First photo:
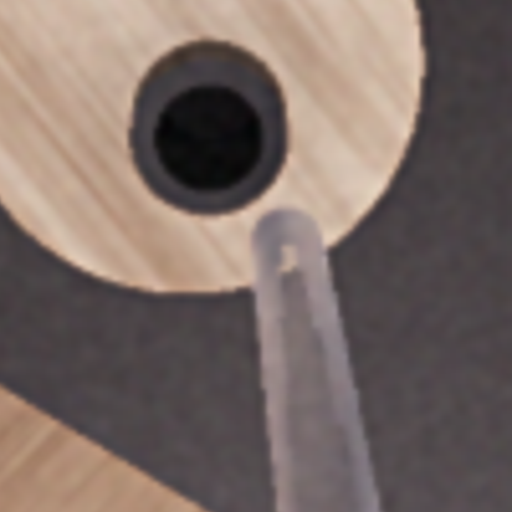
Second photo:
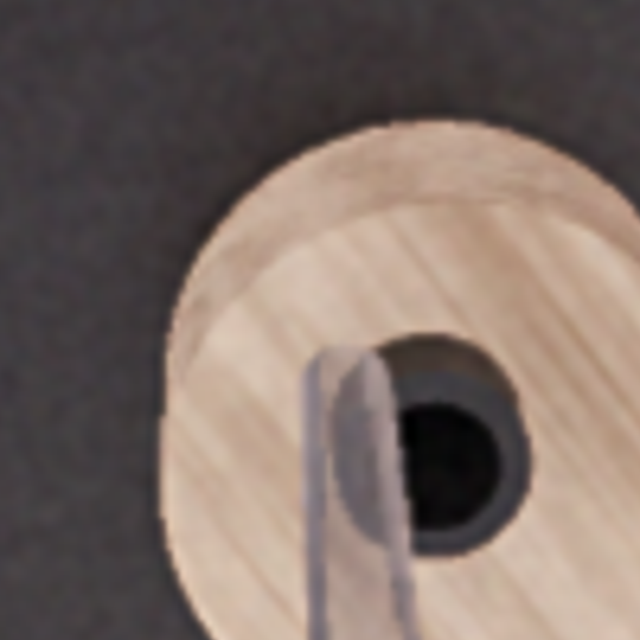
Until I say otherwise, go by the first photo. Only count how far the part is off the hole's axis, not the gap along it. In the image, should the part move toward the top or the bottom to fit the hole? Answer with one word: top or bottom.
top
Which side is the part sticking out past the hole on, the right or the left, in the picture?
right
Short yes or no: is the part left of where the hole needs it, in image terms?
No
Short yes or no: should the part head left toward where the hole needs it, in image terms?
Yes
